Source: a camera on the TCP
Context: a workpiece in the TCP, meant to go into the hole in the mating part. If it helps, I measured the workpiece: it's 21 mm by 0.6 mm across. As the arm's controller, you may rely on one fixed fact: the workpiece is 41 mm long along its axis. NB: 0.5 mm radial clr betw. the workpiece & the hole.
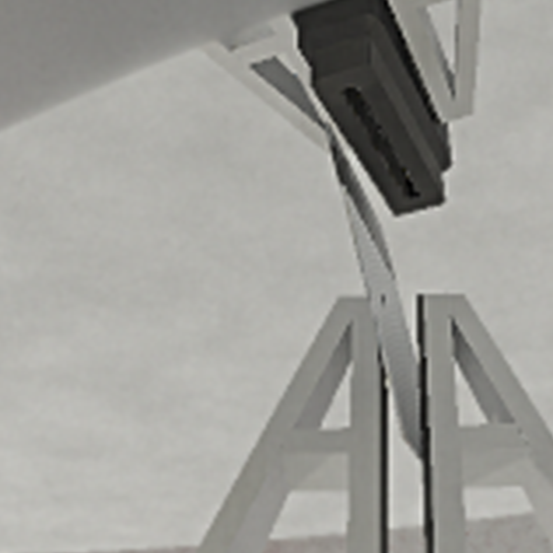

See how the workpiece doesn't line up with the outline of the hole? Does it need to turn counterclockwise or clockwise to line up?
counterclockwise
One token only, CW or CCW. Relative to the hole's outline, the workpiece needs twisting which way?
CCW
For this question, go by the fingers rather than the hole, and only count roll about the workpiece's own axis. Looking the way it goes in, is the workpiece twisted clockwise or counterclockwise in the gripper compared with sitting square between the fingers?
It's twisted counterclockwise in the gripper.
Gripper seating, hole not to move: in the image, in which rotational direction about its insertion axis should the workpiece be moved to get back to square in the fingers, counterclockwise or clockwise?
Clockwise
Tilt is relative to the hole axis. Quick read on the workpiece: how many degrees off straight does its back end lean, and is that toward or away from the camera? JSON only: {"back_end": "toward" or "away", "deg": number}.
{"back_end": "toward", "deg": 3}
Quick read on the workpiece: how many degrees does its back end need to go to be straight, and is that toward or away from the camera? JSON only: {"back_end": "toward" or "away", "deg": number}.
{"back_end": "away", "deg": 3}
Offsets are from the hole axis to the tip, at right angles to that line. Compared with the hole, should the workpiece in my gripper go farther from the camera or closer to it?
It should go closer to the camera.
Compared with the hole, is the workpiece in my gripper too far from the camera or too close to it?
It's too far from the camera.
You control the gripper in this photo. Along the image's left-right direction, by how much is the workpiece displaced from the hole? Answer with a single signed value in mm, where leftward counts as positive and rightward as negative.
+3.8 mm
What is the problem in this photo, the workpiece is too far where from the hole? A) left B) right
A
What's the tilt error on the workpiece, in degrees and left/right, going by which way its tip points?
9° left
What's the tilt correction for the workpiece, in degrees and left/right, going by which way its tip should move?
9° right
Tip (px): (354, 176)
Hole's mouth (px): (383, 147)
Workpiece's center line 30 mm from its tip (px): (407, 382)
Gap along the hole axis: 1.4 mm
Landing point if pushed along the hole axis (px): (353, 168)
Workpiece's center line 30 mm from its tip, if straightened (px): (361, 395)
